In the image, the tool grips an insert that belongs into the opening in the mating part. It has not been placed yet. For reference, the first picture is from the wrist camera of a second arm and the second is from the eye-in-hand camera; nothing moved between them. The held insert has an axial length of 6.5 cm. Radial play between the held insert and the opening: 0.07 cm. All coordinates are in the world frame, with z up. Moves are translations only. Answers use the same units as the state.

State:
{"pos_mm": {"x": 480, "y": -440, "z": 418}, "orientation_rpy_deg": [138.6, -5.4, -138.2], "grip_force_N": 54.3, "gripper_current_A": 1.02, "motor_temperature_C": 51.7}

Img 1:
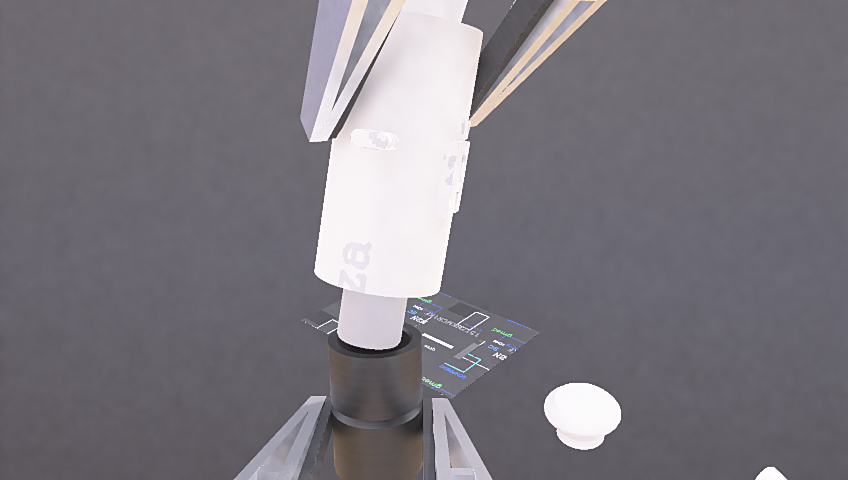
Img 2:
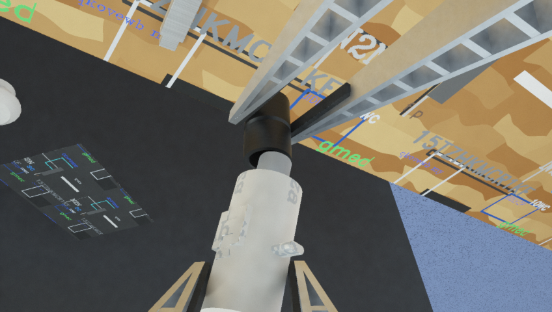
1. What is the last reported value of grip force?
54.3 N
